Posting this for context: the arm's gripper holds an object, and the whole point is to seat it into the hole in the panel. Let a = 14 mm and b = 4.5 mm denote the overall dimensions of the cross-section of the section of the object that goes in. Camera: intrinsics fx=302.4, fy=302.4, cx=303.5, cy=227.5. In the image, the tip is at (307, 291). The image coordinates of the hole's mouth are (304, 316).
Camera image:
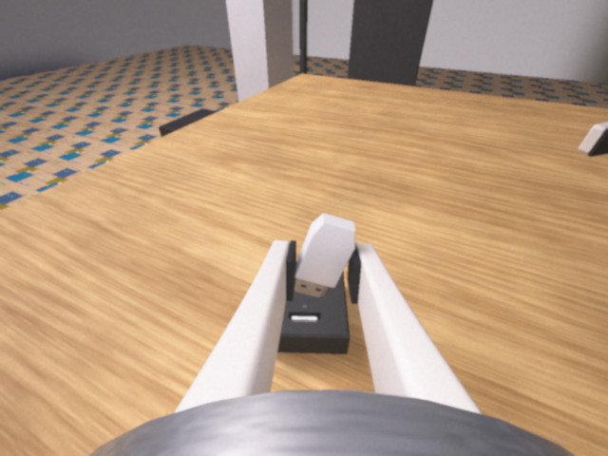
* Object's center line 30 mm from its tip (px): (333, 234)
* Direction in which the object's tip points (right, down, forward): [-0.30, 0.79, 0.54]
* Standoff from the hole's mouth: 18.9 mm
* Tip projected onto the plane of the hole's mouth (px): (307, 318)
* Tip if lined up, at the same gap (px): (304, 289)
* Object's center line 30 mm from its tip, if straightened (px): (308, 235)

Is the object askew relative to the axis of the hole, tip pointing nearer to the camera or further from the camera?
Nearer

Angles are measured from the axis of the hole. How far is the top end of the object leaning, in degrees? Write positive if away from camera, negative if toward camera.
+4.7°

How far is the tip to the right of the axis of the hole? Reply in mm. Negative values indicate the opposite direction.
1.3

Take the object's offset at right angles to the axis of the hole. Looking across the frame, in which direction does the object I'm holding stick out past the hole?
To the right.

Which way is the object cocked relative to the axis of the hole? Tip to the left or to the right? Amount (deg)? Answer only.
Left, 17.2 degrees

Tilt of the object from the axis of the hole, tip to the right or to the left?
Left

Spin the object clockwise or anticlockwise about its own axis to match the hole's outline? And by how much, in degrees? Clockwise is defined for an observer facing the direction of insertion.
Anticlockwise, 1.1 degrees

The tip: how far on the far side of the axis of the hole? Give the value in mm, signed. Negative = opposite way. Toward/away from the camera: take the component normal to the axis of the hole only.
-0.6
